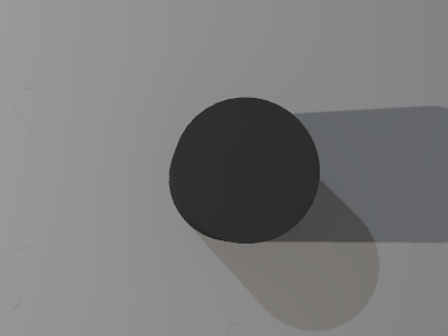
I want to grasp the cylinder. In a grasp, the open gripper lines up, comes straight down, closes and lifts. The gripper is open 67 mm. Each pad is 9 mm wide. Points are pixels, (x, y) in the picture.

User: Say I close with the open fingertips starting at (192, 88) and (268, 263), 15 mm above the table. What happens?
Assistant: It's held firmly, and lifts cleanly.
